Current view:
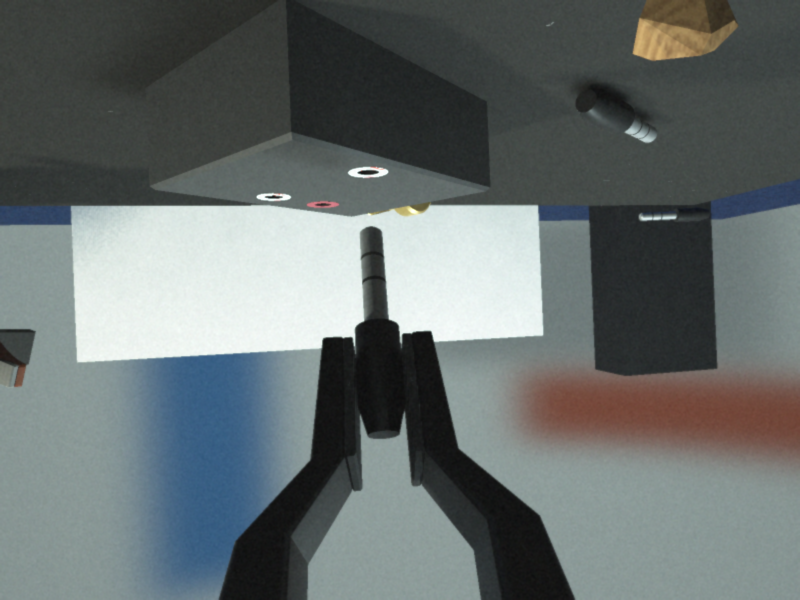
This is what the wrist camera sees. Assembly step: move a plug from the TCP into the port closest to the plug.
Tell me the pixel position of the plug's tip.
[370, 231]
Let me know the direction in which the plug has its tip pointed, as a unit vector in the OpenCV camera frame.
[-0.08, -0.87, 0.48]
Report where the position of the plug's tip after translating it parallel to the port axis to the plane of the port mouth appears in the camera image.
[368, 168]
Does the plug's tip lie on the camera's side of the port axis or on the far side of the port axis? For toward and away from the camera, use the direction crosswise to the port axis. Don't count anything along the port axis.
Camera's side
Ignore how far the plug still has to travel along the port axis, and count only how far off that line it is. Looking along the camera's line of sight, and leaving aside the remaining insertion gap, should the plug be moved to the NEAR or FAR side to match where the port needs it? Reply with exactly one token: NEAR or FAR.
FAR
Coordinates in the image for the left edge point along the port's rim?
[356, 172]
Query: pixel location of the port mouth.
[368, 172]
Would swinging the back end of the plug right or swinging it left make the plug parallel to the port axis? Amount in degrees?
Left, 1.1°
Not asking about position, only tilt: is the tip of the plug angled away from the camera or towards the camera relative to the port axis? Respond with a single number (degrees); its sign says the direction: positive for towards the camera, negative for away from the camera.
-28.7
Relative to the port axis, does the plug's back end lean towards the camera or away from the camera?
Towards
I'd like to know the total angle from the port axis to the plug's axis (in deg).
28.8°
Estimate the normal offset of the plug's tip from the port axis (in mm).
4.6 mm
